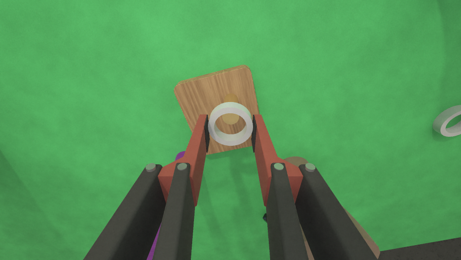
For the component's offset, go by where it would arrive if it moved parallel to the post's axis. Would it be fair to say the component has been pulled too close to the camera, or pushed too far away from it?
pushed
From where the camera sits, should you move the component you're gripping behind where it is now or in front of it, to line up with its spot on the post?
In front
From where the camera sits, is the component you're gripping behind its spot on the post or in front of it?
Behind
